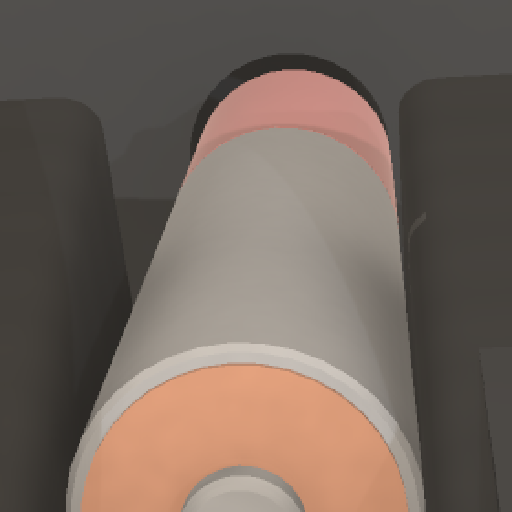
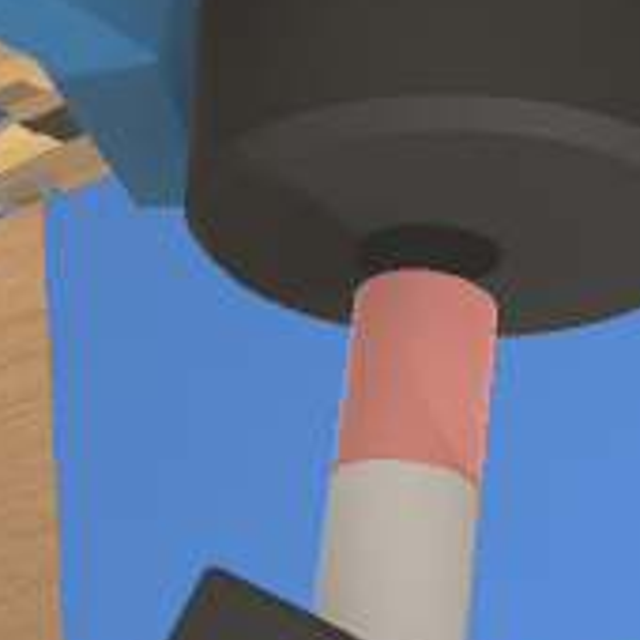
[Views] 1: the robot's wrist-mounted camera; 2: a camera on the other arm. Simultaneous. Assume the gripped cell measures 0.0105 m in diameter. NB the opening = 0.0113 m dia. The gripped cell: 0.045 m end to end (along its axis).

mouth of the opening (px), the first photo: (289, 152)
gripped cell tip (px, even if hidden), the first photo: (294, 163)
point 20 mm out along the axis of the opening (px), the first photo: (324, 237)
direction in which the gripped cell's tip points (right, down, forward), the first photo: [0.04, -0.17, 0.98]
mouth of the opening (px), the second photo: (427, 256)
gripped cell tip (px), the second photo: (427, 300)
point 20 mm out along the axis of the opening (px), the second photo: (422, 516)
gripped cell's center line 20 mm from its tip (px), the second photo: (396, 558)
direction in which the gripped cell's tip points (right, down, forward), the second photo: [0.08, -0.91, 0.41]
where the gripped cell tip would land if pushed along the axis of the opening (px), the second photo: (428, 255)
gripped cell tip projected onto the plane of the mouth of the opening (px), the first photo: (289, 151)
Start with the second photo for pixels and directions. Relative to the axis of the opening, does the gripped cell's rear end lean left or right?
left
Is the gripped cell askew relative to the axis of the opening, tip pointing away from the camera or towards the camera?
away
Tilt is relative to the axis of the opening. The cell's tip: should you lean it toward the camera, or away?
toward
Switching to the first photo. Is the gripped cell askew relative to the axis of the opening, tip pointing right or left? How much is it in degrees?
right, 6°
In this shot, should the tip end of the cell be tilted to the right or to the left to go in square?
It should be tilted to the left.
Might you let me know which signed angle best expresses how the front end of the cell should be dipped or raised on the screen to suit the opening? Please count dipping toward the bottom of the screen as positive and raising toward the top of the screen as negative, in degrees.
+2°
